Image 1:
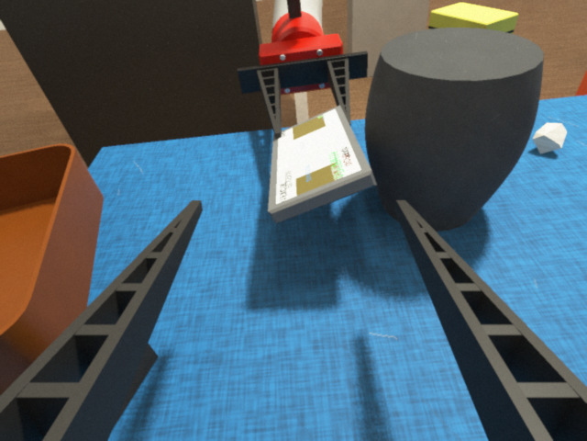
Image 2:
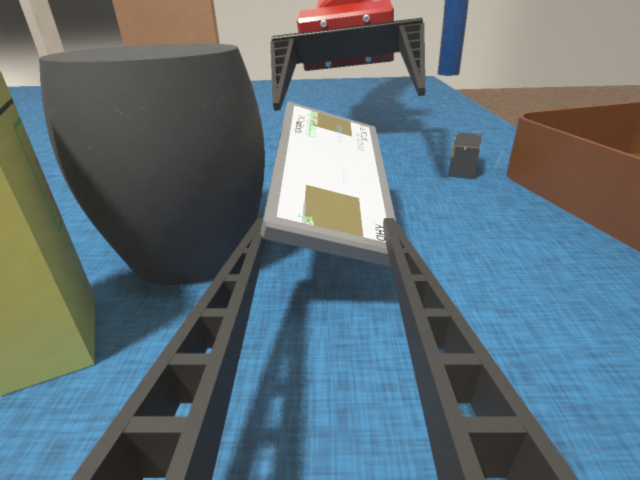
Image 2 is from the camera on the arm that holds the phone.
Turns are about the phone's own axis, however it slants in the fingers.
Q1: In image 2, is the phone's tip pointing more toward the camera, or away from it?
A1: away
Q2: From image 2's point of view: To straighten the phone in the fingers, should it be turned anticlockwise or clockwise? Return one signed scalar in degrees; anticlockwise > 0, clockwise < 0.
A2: 17
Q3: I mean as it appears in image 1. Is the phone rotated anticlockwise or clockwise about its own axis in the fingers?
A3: anticlockwise
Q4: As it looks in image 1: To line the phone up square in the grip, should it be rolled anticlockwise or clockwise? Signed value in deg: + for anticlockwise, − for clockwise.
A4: -17
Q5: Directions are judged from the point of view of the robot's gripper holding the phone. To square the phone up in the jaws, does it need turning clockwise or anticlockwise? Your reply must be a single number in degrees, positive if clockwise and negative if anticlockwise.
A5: -17
